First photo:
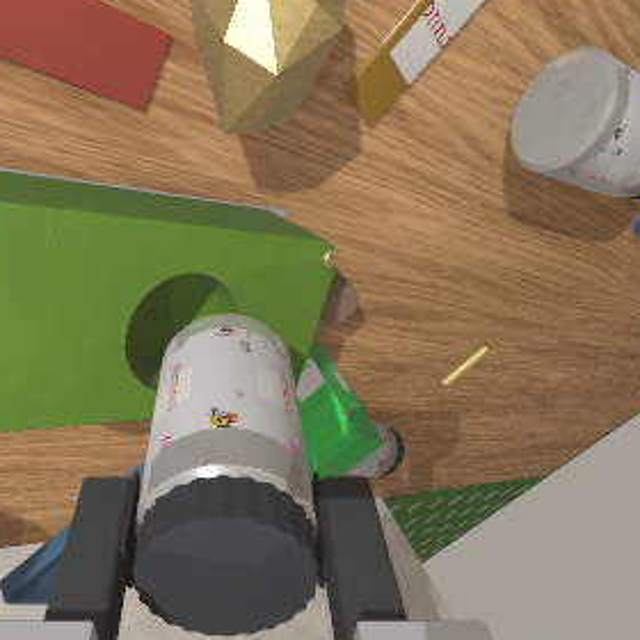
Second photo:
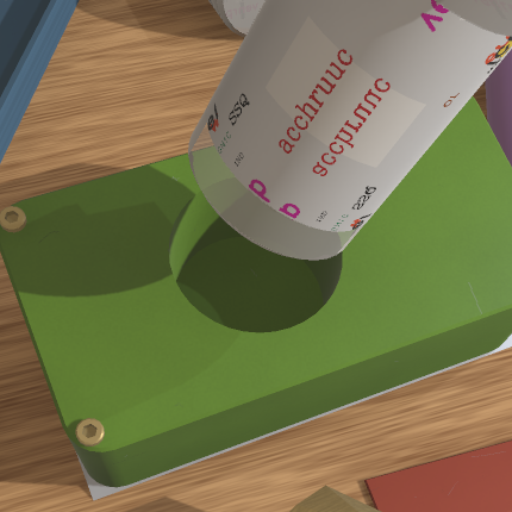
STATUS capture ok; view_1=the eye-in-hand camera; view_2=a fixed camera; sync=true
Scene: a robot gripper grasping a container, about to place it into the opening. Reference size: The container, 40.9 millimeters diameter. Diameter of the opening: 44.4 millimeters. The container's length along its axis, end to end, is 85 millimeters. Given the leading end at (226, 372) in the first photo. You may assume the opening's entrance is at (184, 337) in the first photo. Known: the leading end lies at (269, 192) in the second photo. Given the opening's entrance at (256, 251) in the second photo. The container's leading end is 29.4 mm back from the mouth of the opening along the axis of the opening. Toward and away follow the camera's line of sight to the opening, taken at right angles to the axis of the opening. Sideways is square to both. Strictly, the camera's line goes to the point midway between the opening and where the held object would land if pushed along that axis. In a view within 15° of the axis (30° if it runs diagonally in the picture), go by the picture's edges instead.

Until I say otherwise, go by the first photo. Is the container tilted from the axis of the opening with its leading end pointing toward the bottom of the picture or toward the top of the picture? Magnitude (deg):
Up, 22°
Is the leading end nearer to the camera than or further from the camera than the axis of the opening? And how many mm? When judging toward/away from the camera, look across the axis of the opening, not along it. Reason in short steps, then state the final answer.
The first photo: leading end at (226, 372), opening at (184, 337)
The second photo: leading end at (269, 192), opening at (256, 251)
Let g be the gap along the axis, d the offset away from the first photo's camera, and s the offset downward in the first photo
s ≈ -1.2 mm
In the first photo it looks 16.8 mm out along the axis: 0.6 g + 0.8 d = 16.8
In the second photo it looks 0.8 mm across the axis (right is positive): -0.99 d + 0.12 s = 0.8
Solving: g = 29.3 mm, d = -1.0 mm
=> Nearer, 1.0 mm
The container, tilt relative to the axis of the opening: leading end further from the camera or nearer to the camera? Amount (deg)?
Further, 20°
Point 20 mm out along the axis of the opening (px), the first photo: (211, 363)
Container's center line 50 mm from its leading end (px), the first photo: (226, 474)
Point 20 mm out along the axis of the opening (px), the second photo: (263, 209)
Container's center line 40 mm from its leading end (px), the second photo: (374, 40)
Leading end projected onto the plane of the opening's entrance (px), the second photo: (259, 256)
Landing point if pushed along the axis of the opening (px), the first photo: (185, 333)
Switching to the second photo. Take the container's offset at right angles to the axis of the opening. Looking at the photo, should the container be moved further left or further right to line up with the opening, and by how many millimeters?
Further left, 0.8 mm
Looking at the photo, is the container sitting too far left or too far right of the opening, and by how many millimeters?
Too far right, 0.8 mm
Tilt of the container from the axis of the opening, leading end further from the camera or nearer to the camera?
Nearer
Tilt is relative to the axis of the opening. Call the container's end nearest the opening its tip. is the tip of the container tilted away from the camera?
no
